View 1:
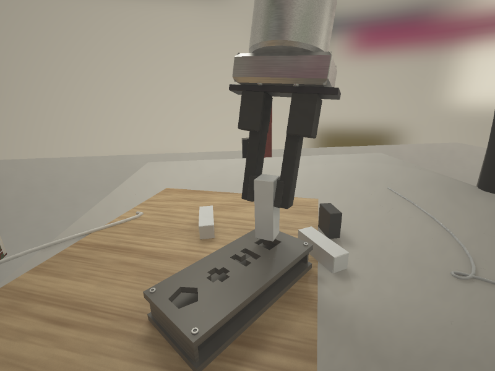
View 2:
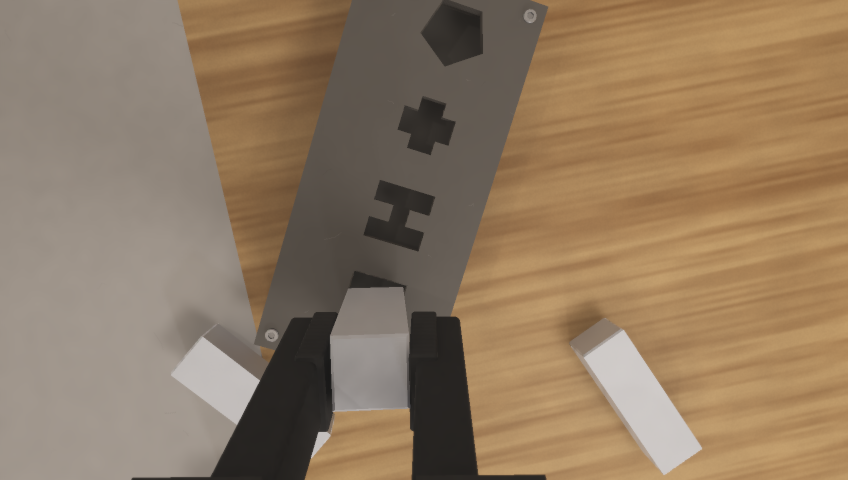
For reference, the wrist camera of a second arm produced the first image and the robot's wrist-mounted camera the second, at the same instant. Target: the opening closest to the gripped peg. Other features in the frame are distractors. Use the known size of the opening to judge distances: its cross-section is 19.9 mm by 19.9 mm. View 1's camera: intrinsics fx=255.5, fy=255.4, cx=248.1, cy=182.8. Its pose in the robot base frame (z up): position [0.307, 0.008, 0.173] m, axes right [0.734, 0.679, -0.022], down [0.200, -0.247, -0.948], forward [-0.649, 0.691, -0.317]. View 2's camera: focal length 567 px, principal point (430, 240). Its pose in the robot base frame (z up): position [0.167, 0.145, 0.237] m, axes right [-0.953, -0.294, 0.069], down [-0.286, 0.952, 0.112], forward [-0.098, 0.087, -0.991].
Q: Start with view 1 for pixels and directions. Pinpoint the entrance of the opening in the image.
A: (268, 242)

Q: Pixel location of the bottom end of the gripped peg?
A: (267, 235)

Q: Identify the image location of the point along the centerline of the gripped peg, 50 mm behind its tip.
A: (267, 190)

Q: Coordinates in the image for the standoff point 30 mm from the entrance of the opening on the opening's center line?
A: (268, 216)

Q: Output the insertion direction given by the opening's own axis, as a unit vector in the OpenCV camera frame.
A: [0.02, 0.95, 0.32]

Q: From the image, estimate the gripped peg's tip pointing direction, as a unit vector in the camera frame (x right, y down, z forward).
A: [0.03, 0.95, 0.32]

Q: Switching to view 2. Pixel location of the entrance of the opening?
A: (372, 303)

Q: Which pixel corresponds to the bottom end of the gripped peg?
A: (376, 313)

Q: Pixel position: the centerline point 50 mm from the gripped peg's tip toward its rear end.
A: (372, 356)

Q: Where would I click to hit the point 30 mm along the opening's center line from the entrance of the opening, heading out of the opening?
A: (369, 324)

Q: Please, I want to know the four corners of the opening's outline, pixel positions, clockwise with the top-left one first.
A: (354, 270), (406, 285), (390, 336), (339, 321)

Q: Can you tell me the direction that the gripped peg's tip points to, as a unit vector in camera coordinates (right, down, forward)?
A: [-0.07, -0.10, 0.99]

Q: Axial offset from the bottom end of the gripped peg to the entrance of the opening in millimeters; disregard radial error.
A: 6 mm

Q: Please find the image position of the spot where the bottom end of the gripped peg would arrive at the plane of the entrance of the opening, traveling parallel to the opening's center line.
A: (376, 309)

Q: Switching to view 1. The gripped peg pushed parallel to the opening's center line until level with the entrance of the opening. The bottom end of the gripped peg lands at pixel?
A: (267, 240)

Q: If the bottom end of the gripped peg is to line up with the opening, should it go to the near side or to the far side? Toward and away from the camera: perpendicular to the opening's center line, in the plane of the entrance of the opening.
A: near side

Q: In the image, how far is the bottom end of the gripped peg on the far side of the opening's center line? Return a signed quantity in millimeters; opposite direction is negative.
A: 3

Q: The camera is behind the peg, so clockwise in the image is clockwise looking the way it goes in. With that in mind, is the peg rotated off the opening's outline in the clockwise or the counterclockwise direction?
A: It's rotated off in the counterclockwise direction.

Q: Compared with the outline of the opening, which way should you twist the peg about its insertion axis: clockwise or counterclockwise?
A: Twist it clockwise.

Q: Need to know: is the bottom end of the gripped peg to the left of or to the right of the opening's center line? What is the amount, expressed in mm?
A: left, 1 mm

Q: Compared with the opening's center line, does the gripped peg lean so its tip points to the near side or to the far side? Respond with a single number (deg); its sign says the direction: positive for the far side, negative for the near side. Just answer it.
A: 0
